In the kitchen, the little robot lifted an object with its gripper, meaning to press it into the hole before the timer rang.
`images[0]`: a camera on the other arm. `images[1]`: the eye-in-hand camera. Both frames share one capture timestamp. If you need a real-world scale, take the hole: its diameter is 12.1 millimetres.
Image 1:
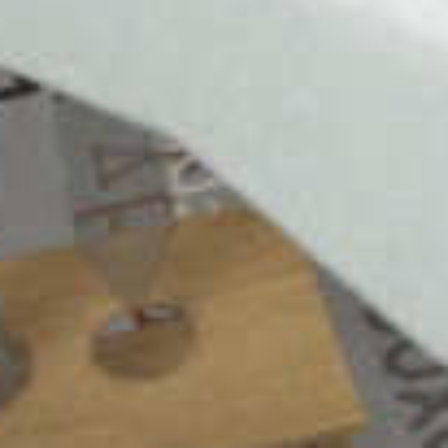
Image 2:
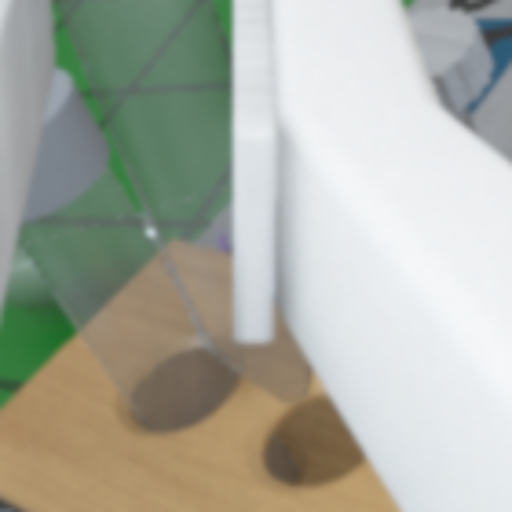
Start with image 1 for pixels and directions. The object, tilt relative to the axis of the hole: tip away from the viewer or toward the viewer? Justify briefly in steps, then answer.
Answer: Tip at [132, 299]
20 mm back along its center line: [113, 143]
If it were straight, that would be at [97, 154]
The difference has a component of 8.7 px away from the viewer
At about 6.17 px/mm, that's 8.7 / 6.17 = 1.4 mm
Its upper end leans asin(1.4 / 20) = 4° that way, so its tip points toward the viewer
=> Toward
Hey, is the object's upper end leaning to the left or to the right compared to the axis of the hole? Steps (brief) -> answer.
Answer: Tip at [132, 299]
20 mm back along its center line: [113, 143]
If it were straight, that would be at [97, 154]
The difference has a component of 18.9 px to the right
At about 10.14 px/mm, that's 18.9 / 10.14 = 1.9 mm
Its upper end leans asin(1.9 / 20) = 5° that way, so its tip points to the left
=> Right
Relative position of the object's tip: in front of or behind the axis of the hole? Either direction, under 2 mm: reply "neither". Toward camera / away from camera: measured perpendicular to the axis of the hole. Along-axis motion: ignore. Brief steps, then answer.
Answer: Image 1: tip at [132, 299], hole at [142, 336]
Image 2: tip at [293, 393], hole at [319, 432]
Let g be the gap along the axis, d the offset away from image 1's camera, and s the offset to the right in image 1
s ≈ -0.1 mm
In image 1 it looks 4.1 mm out along the axis: 0.72 g + 0.69 d = 4.1
In image 2 it looks -0.1 mm across the axis (right is positive): 0.87 d + 0.49 s = -0.1
Solving: g = 5.8 mm, d = -0.1 mm
=> neither
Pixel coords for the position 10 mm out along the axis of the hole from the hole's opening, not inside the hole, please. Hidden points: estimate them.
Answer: [126, 270]
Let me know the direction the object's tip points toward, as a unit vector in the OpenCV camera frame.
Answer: [0.00, 0.75, 0.66]
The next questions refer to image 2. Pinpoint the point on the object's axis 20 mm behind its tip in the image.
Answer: [226, 232]
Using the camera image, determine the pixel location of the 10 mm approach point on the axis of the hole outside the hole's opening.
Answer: [276, 363]
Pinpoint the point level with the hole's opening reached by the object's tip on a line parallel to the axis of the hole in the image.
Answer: [317, 431]
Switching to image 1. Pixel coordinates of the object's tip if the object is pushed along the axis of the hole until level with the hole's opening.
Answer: [141, 336]
